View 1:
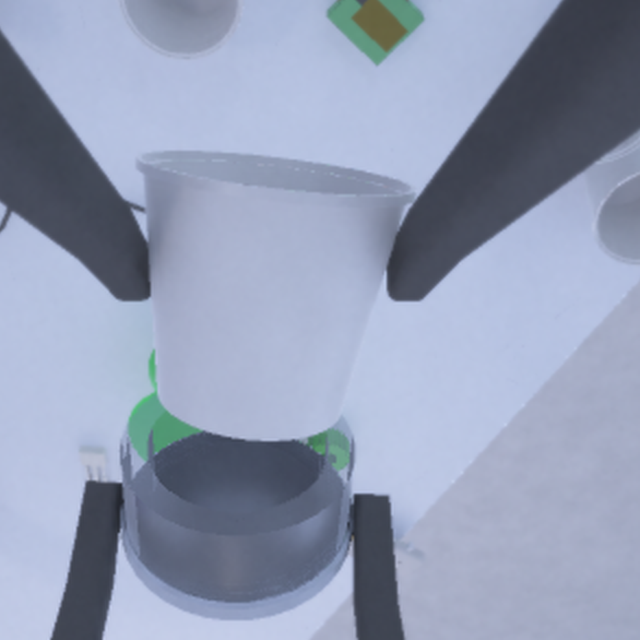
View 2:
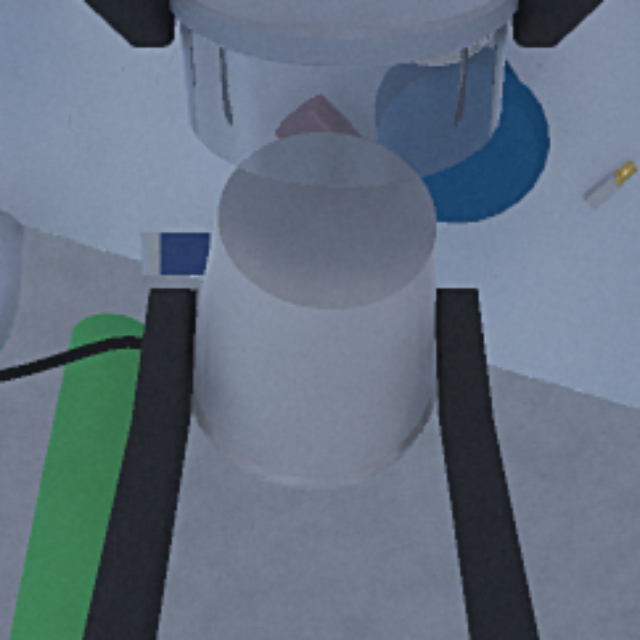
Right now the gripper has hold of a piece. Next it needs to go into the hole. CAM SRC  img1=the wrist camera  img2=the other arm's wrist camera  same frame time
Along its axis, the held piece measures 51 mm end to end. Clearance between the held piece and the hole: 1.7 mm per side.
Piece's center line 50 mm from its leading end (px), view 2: (313, 354)
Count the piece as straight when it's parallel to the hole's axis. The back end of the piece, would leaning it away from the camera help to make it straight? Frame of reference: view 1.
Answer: No
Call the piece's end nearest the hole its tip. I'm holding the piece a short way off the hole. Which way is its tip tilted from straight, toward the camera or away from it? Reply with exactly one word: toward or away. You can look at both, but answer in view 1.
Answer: toward
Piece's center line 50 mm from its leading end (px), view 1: (276, 172)
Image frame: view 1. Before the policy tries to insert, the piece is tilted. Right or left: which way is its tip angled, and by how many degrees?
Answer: Left, 5 degrees
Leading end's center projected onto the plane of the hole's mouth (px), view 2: (327, 117)
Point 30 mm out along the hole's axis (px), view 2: (343, 230)
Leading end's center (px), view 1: (250, 396)
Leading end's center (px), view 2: (328, 212)
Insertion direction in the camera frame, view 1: [-0.03, 0.87, 0.50]
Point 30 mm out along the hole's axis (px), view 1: (239, 341)
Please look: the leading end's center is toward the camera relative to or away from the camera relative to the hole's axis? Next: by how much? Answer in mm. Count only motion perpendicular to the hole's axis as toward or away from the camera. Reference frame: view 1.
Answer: Toward, 7 mm
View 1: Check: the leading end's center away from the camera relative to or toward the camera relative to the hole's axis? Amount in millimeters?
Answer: Toward, 7 mm
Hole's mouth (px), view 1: (238, 441)
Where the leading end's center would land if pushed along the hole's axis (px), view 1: (248, 463)
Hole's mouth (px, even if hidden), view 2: (343, 97)
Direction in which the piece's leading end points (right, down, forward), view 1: [-0.11, 0.96, 0.25]
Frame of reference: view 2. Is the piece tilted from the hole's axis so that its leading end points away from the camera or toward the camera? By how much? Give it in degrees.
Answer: Toward, 15°
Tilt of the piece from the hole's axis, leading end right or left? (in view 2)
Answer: Right
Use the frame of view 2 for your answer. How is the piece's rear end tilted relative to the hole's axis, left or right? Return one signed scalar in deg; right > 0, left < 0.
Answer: -4
